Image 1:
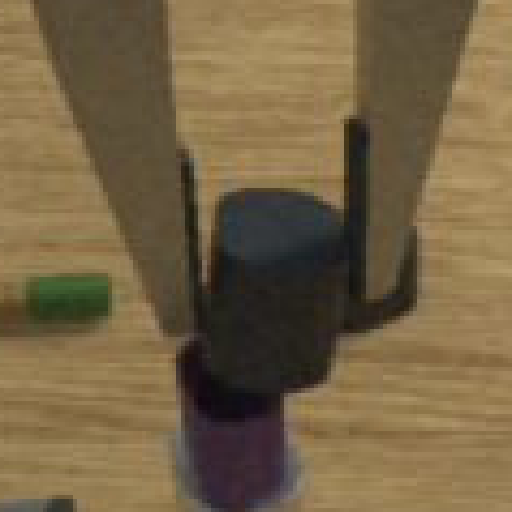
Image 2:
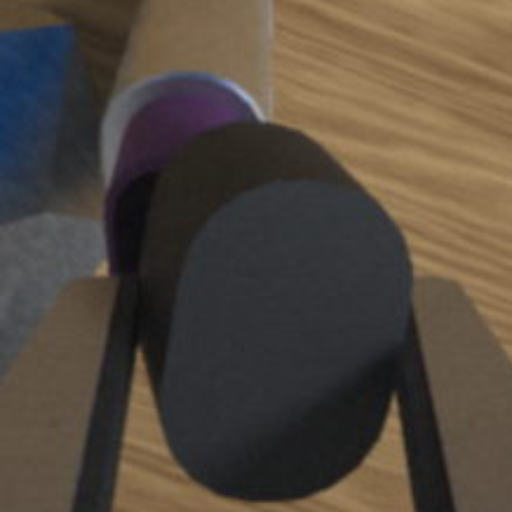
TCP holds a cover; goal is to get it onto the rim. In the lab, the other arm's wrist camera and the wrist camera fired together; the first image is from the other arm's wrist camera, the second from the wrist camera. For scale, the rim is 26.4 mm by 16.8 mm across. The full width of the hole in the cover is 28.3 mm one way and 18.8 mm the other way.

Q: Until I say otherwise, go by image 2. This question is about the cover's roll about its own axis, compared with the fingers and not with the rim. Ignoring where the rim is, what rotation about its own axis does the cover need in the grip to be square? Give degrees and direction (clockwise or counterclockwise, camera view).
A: 10° counterclockwise
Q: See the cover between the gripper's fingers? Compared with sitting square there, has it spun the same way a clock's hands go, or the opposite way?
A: It has spun the same way as a clock's hands, by 10°.
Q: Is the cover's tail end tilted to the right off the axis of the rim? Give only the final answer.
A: yes
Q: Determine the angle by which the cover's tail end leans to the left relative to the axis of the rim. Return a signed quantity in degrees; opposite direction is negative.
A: -11
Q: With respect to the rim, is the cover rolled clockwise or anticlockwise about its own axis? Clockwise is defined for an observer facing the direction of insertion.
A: clockwise
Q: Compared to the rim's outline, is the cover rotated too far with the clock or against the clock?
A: with
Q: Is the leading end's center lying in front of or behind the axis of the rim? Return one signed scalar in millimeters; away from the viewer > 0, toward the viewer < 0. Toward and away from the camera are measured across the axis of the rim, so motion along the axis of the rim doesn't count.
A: -3
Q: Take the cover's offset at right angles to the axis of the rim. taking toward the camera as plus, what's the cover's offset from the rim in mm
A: +3 mm
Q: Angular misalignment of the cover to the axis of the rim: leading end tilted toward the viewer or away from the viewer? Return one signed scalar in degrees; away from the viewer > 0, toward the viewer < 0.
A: +10
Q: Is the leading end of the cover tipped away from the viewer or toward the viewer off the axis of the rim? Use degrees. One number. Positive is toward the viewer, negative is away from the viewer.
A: -10
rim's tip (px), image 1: (228, 377)
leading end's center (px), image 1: (265, 345)
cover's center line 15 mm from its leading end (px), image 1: (275, 273)
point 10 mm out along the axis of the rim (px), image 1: (224, 336)
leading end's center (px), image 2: (241, 258)
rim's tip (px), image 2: (177, 257)
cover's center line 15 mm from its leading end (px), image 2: (268, 307)
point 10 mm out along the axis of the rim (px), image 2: (171, 301)
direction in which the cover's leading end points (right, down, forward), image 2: [-0.20, -0.15, 0.97]
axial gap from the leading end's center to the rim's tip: 4 mm
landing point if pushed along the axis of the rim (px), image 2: (241, 242)
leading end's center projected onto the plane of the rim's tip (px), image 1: (266, 361)
